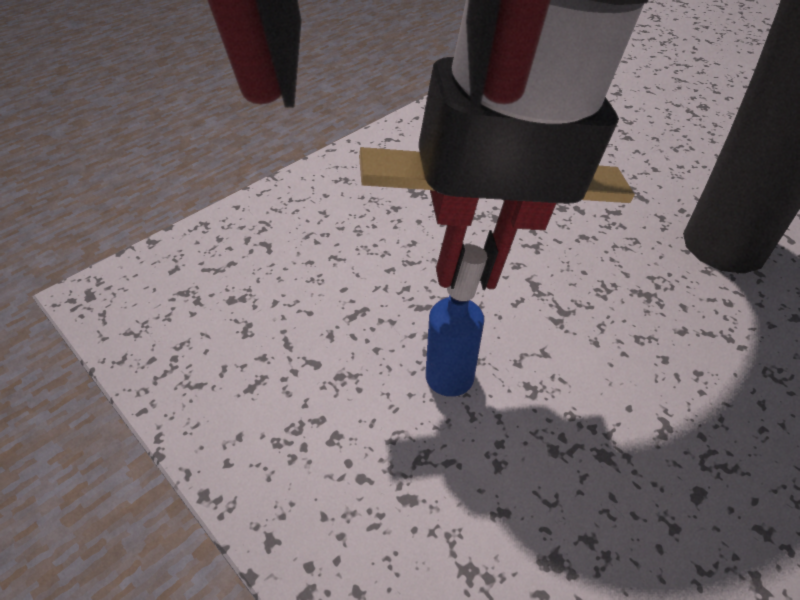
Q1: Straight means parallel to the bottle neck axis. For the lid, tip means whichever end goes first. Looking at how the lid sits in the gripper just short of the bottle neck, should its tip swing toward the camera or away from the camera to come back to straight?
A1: Its tip should swing 4° away from the camera.
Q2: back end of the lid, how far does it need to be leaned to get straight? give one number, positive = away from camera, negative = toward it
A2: -4°
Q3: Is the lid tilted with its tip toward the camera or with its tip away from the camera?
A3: It's tilted 4° with its tip toward the camera.
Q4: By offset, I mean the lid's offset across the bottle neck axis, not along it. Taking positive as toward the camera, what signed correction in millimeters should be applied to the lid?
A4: -3.4 mm
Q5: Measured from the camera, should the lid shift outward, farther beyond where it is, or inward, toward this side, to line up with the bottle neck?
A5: Outward
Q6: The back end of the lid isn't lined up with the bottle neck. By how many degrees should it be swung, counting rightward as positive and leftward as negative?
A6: -8°
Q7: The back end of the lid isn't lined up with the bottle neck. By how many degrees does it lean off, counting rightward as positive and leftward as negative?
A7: +8°
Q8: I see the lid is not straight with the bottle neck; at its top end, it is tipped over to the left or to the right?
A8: It is tipped to the right.
